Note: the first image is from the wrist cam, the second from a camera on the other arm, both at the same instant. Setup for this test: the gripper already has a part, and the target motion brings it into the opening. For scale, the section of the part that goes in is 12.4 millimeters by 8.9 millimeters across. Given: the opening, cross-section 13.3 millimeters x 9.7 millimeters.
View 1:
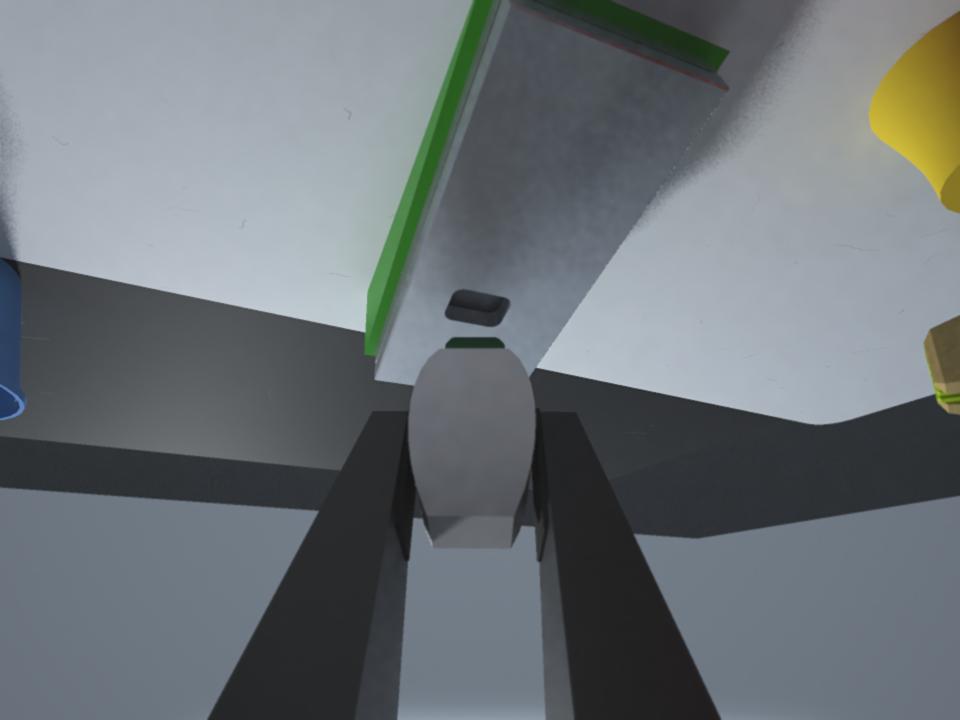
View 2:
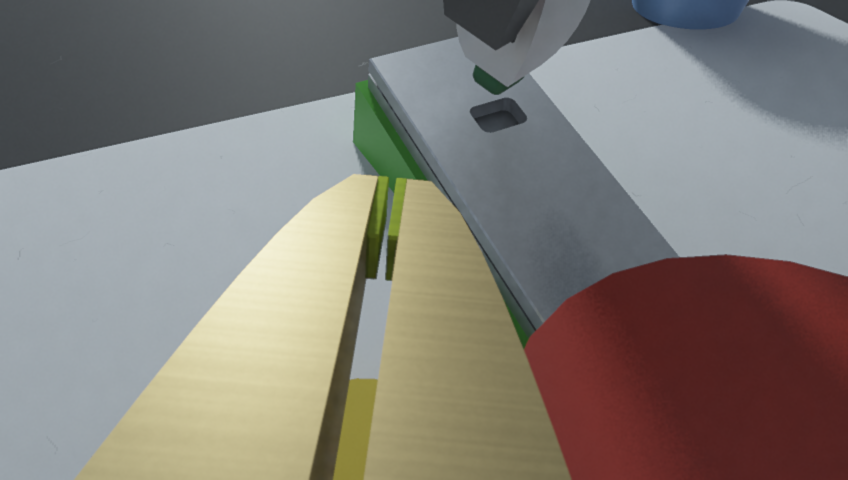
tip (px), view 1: (475, 349)
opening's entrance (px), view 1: (477, 308)
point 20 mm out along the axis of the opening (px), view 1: (486, 382)
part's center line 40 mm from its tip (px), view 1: (471, 529)
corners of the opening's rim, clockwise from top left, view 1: (455, 287), (514, 299), (497, 328), (441, 318)
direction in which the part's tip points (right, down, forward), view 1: [0.01, -0.76, 0.65]
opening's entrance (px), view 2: (498, 114)
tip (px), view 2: (497, 79)
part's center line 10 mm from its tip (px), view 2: (508, 45)
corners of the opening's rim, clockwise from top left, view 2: (466, 108), (511, 95), (530, 120), (485, 134)
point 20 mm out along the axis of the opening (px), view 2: (514, 51)
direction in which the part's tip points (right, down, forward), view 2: [-0.20, 0.62, 0.76]
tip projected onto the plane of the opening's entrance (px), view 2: (491, 105)
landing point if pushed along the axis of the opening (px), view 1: (472, 320)
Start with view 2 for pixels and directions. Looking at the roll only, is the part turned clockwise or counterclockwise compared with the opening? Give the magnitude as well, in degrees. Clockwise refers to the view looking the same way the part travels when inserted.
counterclockwise, 21°
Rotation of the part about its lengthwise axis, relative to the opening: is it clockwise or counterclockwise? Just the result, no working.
counterclockwise
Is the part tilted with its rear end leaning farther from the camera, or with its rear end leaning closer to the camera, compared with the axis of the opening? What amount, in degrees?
farther, 4°
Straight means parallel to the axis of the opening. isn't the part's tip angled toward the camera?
yes
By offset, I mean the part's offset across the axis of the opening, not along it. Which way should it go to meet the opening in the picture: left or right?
Right
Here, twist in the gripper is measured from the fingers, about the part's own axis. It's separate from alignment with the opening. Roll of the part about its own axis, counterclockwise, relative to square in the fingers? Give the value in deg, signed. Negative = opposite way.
0
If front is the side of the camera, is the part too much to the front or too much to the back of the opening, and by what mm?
Too much to the back, 3 mm.
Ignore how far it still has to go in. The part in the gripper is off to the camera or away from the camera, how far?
Away from the camera, 3 mm.
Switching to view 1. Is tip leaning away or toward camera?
away
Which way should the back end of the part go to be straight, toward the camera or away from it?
Away from the camera, by 2°.
